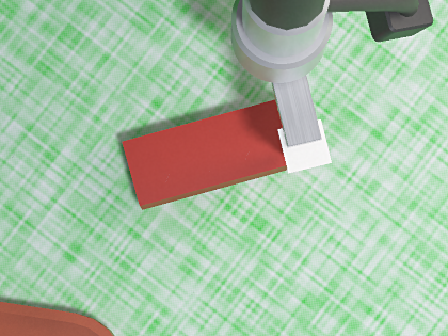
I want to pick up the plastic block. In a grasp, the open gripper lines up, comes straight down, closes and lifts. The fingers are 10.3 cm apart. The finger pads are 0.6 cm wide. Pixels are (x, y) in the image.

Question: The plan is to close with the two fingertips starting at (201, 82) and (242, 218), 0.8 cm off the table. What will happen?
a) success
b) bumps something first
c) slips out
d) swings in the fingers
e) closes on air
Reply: a
